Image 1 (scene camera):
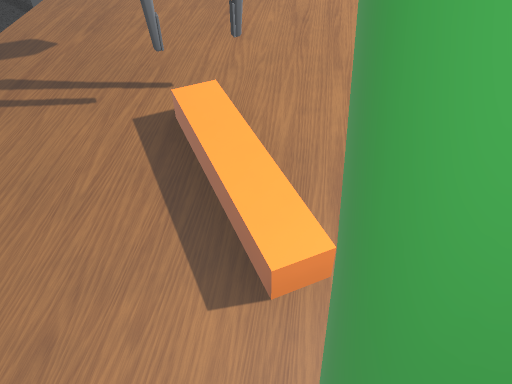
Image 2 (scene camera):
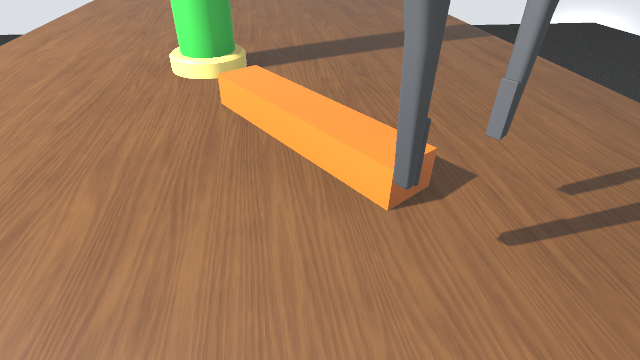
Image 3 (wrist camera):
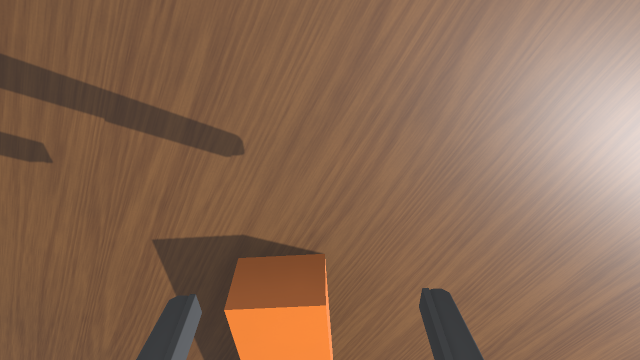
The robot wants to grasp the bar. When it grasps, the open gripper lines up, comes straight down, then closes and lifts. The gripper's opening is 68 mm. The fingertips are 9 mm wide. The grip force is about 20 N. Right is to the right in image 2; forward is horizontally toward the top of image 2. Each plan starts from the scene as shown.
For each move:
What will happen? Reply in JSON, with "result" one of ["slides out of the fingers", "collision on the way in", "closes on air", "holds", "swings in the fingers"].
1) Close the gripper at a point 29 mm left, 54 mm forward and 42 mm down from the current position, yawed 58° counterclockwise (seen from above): {"result": "collision on the way in"}
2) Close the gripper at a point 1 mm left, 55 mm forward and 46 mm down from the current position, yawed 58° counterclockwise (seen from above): {"result": "slides out of the fingers"}
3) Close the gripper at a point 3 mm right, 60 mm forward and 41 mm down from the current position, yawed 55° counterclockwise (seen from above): {"result": "slides out of the fingers"}
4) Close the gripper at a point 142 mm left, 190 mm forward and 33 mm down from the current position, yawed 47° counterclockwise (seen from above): {"result": "slides out of the fingers"}
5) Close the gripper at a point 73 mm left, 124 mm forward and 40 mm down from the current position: {"result": "holds"}
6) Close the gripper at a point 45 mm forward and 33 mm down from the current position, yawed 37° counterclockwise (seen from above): {"result": "slides out of the fingers"}
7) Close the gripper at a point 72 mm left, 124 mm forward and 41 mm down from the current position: {"result": "holds"}
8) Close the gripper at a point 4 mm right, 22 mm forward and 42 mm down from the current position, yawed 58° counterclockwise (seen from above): {"result": "collision on the way in"}
